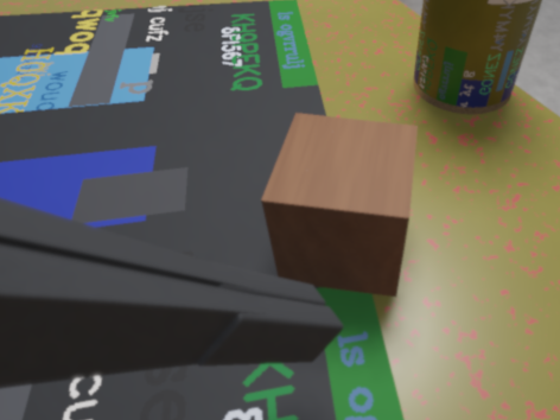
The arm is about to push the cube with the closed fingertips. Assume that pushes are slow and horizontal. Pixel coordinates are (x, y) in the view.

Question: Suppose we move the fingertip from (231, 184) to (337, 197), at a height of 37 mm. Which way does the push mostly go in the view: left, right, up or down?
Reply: right

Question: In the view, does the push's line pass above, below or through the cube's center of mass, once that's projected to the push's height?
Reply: Below it

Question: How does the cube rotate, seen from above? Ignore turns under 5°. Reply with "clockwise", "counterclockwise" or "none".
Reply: counterclockwise
